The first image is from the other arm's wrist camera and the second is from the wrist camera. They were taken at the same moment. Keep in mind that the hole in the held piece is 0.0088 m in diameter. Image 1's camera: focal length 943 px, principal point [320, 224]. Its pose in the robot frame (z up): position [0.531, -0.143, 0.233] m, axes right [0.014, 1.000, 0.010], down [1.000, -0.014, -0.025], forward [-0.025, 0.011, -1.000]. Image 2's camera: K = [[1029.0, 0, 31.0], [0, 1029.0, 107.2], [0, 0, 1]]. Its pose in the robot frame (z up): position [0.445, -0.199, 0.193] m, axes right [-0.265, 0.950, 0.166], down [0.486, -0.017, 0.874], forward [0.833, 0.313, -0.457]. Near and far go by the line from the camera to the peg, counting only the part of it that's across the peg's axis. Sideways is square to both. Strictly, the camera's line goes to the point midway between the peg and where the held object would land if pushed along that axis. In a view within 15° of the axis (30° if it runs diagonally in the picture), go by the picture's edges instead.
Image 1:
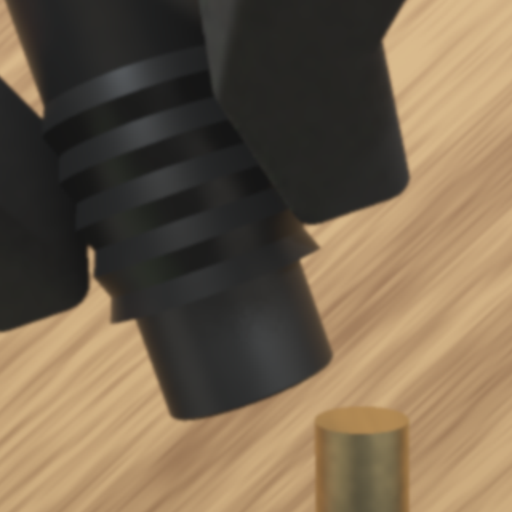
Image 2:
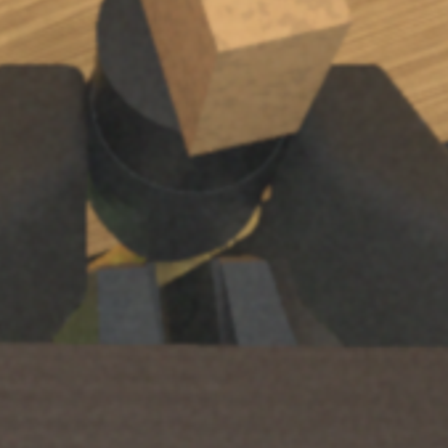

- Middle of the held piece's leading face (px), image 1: [253, 386]
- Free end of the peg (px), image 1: [361, 419]
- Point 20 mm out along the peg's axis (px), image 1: [359, 186]
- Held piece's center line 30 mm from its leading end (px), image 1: [134, 54]
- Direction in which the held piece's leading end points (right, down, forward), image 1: [0.33, 0.94, 0.04]
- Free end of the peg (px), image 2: [226, 204]
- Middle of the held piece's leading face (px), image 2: [165, 199]
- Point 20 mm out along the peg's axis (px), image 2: [315, 144]
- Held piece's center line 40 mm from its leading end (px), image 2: [205, 35]
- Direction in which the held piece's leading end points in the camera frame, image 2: [0.04, 0.40, 0.92]
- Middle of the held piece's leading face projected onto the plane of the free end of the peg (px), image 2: [155, 207]
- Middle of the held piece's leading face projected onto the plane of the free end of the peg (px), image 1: [254, 420]
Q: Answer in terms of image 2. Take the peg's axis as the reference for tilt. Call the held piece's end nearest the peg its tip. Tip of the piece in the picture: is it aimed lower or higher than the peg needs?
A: lower
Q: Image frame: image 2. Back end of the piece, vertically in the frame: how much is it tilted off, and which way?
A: 11°, up
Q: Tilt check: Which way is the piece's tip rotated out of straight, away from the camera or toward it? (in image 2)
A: The tip is rotated 15° away from the camera.
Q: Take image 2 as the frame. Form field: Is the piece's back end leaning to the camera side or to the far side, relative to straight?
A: The back end leans 15° to the camera side.
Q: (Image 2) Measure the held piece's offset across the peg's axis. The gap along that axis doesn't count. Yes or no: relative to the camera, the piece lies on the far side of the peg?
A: No
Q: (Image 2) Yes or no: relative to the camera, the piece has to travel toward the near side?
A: No
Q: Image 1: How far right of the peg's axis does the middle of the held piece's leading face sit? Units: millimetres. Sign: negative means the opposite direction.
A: -9
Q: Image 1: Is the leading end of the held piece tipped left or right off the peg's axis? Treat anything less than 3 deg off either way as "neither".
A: Right
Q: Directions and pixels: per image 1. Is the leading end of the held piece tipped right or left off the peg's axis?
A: Right
